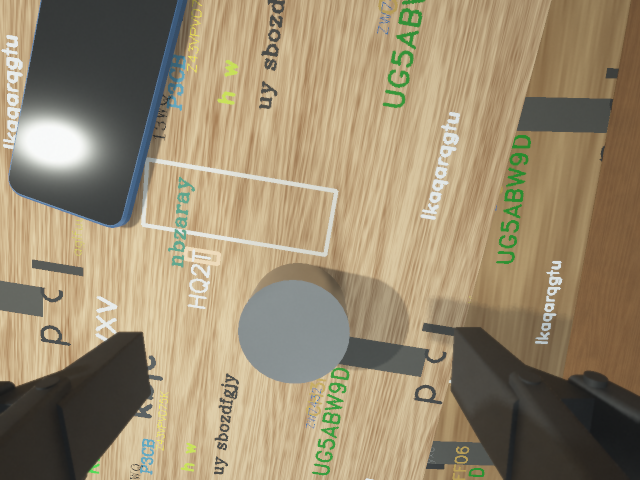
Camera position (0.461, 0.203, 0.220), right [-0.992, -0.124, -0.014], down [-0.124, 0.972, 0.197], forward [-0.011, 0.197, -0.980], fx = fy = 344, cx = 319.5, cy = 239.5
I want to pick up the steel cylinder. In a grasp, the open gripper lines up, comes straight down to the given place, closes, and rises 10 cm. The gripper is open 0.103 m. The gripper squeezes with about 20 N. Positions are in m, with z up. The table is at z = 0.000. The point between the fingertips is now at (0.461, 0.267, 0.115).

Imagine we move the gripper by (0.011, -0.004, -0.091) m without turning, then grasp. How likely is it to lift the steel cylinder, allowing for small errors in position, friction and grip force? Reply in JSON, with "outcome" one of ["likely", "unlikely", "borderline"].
{"outcome": "unlikely"}

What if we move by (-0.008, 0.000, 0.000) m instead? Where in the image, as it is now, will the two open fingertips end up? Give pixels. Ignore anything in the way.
(170, 366) and (476, 363)

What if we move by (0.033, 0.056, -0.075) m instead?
(154, 372) and (330, 370)

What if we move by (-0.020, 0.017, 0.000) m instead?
(203, 415) and (499, 412)

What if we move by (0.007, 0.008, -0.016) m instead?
(150, 356) and (416, 353)

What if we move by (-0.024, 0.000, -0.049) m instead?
(248, 313) and (464, 310)

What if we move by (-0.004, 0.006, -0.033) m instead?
(193, 336) and (429, 332)
